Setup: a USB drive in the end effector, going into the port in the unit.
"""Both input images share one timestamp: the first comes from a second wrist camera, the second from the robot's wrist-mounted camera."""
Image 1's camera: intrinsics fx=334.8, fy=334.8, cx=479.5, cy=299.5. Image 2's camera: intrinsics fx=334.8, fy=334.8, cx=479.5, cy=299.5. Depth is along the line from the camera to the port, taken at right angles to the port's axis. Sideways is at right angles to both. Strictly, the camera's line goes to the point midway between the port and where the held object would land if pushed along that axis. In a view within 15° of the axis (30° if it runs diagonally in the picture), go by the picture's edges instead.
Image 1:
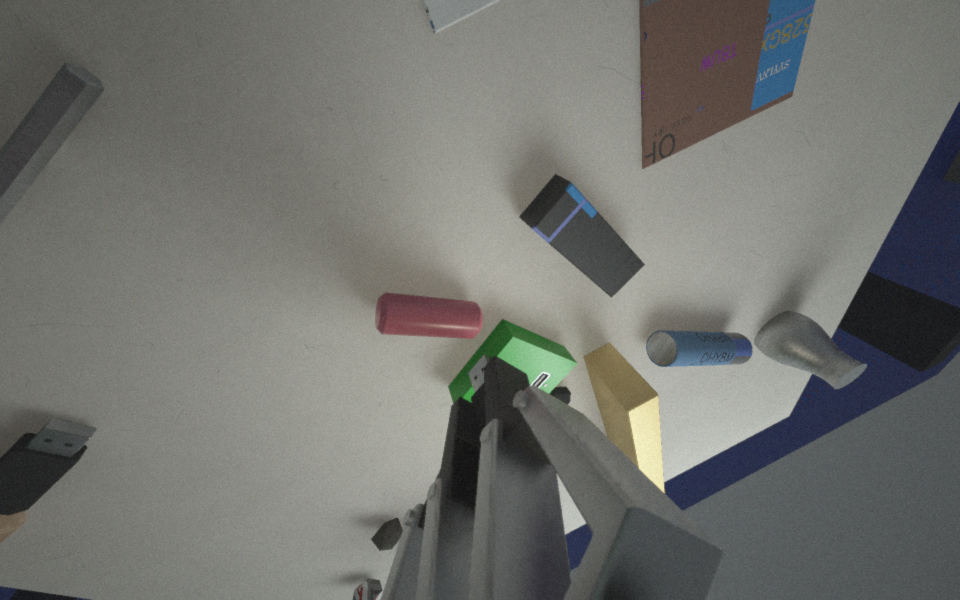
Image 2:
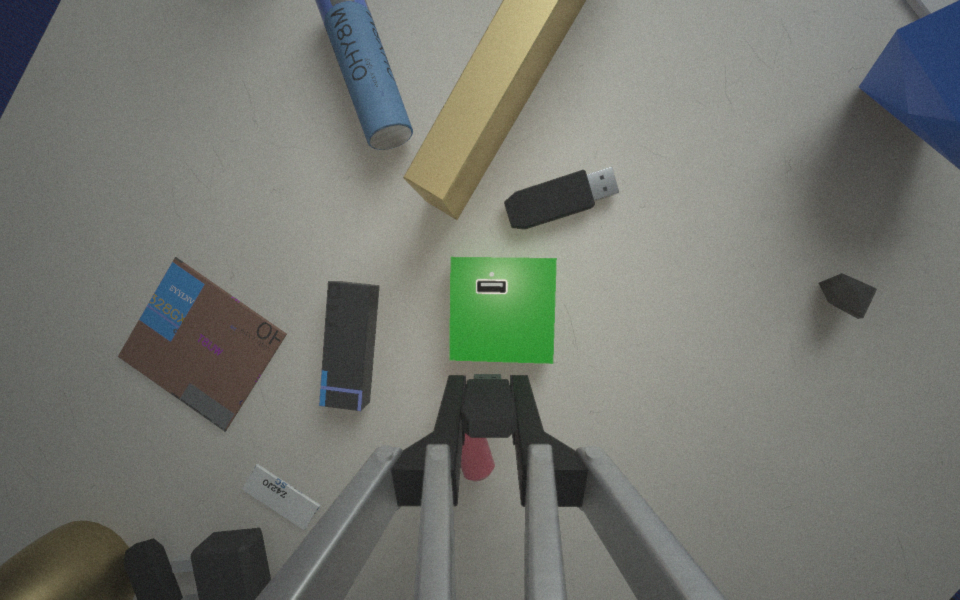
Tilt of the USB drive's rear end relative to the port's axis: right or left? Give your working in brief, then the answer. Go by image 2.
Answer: Tip at (487, 378)
50 mm back along its center line: (489, 429)
If it were straight, that would be at (480, 429)
The difference has a component of 9.0 px right
At about 3.4 px/mm, that's 9.0 / 3.4 = 2.6 mm
Its rear end leans asin(2.6 / 50) = 3° that way, so its tip points left
Answer: Right
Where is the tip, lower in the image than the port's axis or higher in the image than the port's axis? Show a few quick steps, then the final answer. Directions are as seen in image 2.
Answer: Tip at (487, 378), port at (491, 286)
Gap along the axis ≈ 2.4 mm
Pushed straight in, it lands at (487, 377)
Its miss has a component of 90.5 px down in the image
Scale that way ≈ 2.23 px/mm
Offset = 90.5 / 2.23 = 40.6 mm
Answer: Lower
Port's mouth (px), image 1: (538, 382)
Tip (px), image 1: (479, 364)
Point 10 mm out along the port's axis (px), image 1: (547, 397)
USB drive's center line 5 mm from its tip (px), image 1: (483, 373)
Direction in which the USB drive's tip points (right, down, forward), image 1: [-0.28, -0.59, 0.76]
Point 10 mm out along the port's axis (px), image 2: (490, 287)
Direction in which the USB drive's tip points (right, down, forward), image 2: [0.01, -0.06, 1.00]
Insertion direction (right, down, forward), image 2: [0.06, -0.06, 1.00]
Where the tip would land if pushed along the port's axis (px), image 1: (478, 361)
